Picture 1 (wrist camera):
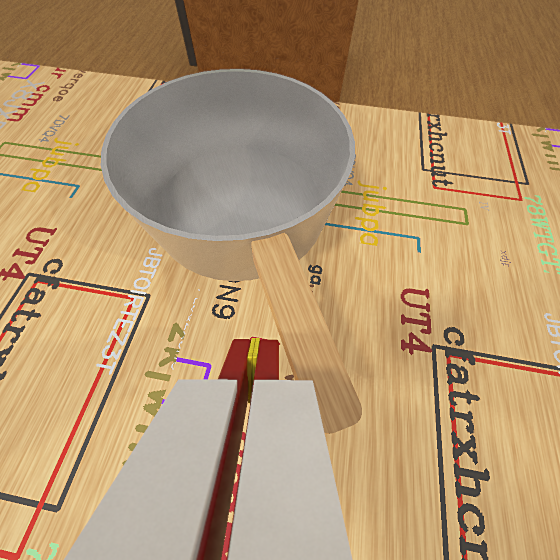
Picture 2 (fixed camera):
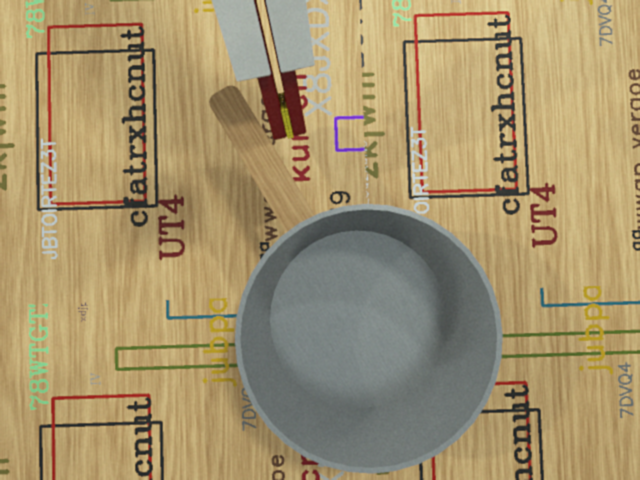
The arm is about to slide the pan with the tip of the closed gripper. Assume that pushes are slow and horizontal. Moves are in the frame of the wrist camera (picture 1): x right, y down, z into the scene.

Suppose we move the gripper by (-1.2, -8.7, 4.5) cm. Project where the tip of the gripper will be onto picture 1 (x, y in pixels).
(243, 205)

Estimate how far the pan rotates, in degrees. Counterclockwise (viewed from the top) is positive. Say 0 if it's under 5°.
0
